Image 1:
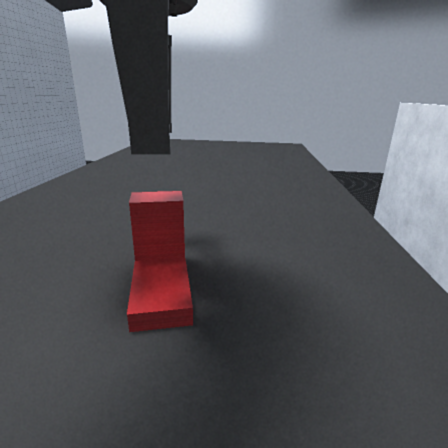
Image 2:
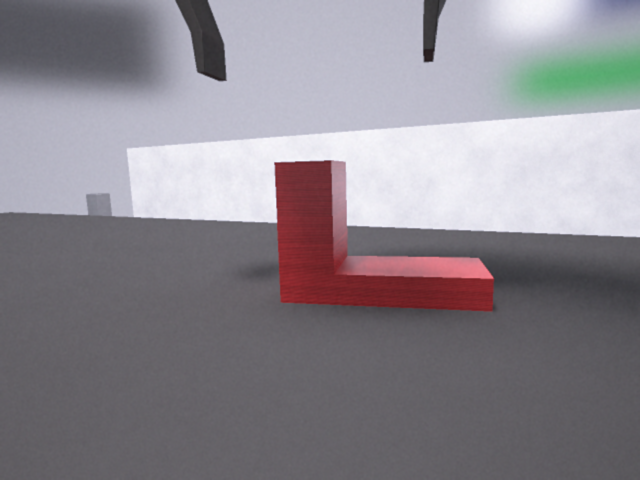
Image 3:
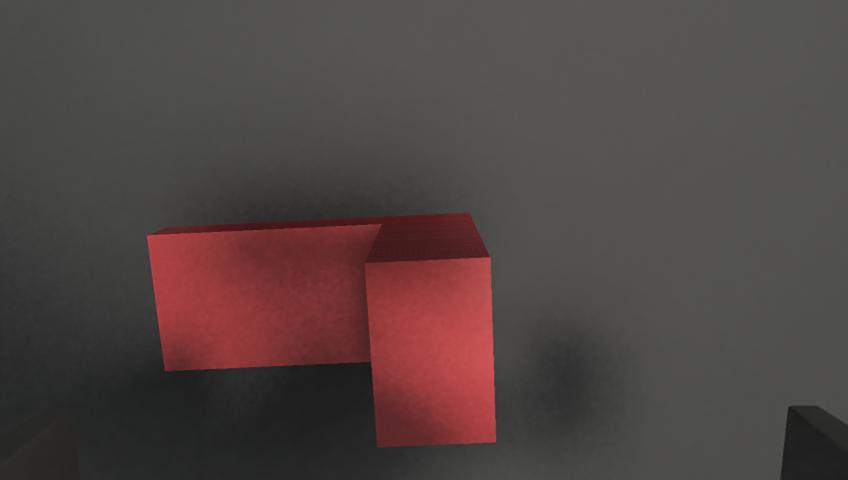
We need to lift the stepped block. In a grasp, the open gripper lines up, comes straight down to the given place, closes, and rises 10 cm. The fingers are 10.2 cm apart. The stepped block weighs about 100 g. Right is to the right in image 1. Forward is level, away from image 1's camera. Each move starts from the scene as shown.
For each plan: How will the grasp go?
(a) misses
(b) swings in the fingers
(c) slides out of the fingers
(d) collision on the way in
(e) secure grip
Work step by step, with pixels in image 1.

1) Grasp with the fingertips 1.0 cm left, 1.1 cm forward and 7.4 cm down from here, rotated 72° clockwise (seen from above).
Open fingertips: (90, 233) and (205, 215)
Their height above the table: 3.6 cm
Way in: clear.
The fingers overlap it by 2.9 cm from their tips.
Width at the pads: 4.4 cm
Once gripped, the pads press on it about 5° from head-on.
Weight: about 100 g
Center of mass: (159, 252), 2.7 cm horizontally from the middle of where it's gripped
The pads can hold that.
Answer: e

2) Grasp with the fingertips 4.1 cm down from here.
Open fingertips: (161, 176) and (155, 215)
Their height above the table: 6.9 cm
Way in: clear.
Between the pads: nothing. They close 0.3 cm short of it.
Answer: a

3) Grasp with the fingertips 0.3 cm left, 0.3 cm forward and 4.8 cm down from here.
Open fingertips: (159, 183) and (152, 223)
Their height above the table: 6.2 cm
Way in: clear.
The fingers overlap it by 0.4 cm from their tips.
Width at the pads: 2.6 cm
Once gripped, the pads press on it head-on.
Weight: about 100 g
Center of mass: (159, 252), 1.7 cm horizontally from the middle of where it's gripped
The pads can hold that.
Answer: e

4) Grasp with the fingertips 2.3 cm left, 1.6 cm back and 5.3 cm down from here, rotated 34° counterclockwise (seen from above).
Open fingertips: (100, 196) and (161, 234)
Their height above the table: 5.7 cm
Way in: clear.
The fingers overlap it by 0.9 cm from their tips.
They meet a corner or a slope.
That's too steep for friction to hold.
Answer: c

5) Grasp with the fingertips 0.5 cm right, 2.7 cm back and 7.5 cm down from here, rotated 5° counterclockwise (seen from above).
Open fingertips: (158, 221) and (166, 282)
Their height above the table: 3.5 cm
Way in: clear.
The fingers overlap it by 3.1 cm from their tips.
Width at the pads: 2.5 cm
Once gripped, the pads press on it head-on.
Weight: about 100 g
Center of mass: (159, 252), 1.7 cm horizontally from the middle of where it's gripped
The pads can hold that.
Answer: e

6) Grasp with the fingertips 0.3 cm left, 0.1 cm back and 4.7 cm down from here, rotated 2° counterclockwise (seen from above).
Open fingertips: (157, 183) and (154, 225)
Their height above the table: 6.3 cm
Way in: clear.
The fingers overlap it by 0.3 cm from their tips.
Width at the pads: 2.5 cm
Once gripped, the pads press on it head-on.
Weight: about 100 g
Center of mass: (159, 252), 1.7 cm horizontally from the middle of where it's gripped
The pads can hold that.
Answer: e

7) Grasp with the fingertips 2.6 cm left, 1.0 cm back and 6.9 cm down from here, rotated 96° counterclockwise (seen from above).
Open fingertips: (58, 233) and (189, 223)
Their height above the table: 4.1 cm
Way in: clear.
The fingers overlap it by 2.4 cm from their tips.
Width at the pads: 4.3 cm
Once gripped, the pads press on it head-on.
Weight: about 100 g
Center of mass: (159, 252), 1.0 cm horizontally from the middle of where it's gripped
The pads can hold that.
Answer: e

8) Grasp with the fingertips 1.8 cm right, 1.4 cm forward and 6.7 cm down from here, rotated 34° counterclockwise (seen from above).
Open fingertips: (155, 201) and (223, 235)
Their height above the table: 4.3 cm
Way in: clear.
The fingers overlap it by 2.2 cm from their tips.
They meet a corner or a slope.
That's too steep for friction to hold.
Answer: c
